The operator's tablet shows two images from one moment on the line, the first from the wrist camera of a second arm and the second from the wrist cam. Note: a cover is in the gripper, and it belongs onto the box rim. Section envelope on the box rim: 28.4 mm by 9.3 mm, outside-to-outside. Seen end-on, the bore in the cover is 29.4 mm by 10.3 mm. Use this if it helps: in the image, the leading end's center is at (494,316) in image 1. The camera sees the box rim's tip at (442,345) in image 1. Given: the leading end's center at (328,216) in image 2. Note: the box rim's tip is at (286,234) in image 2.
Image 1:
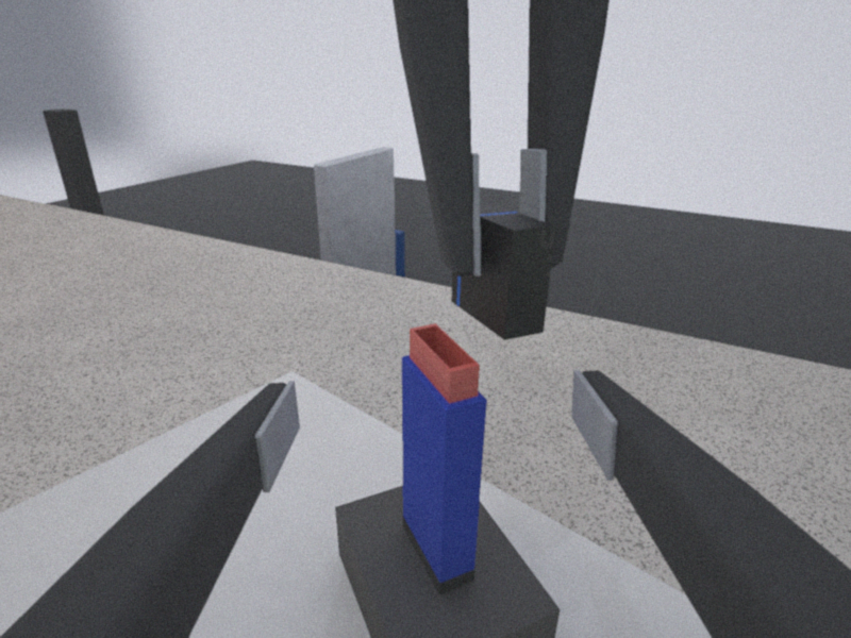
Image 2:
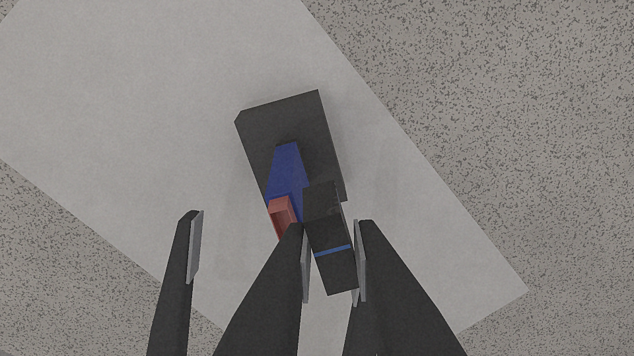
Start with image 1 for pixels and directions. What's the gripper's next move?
Tilt the cover's rear end 3° to the near side, pivoting on its leading end. Move the cover 15.5 mm left and 15.4 mm to the near side. Then slide it straight on.

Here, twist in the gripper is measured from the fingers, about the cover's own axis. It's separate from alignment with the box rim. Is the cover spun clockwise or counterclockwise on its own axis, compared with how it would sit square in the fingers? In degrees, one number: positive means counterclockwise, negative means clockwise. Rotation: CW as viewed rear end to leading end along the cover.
13

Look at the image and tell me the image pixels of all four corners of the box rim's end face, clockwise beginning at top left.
(409,328), (435,323), (479,364), (450,371)

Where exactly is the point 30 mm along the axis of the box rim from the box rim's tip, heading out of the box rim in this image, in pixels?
(445,250)

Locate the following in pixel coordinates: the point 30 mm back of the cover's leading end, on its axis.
(501,224)

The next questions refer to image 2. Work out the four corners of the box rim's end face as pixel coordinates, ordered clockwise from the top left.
(267,210), (287,205), (305,256), (286,261)

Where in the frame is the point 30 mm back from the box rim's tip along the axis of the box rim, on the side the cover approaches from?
(282,275)

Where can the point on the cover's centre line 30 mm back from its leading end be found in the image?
(333,252)

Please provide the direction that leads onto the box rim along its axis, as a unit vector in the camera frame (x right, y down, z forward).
[-0.04, -0.41, 0.91]

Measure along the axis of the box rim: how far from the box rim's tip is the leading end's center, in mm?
3.0 mm

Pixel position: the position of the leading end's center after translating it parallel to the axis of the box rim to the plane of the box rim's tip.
(328,213)

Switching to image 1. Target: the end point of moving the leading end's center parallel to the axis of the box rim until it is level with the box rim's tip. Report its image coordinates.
(493,325)

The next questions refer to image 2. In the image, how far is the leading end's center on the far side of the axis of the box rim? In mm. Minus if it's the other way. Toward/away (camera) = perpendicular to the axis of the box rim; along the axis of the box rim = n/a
-11.3

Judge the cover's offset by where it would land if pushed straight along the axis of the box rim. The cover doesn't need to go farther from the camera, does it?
Yes, it does.
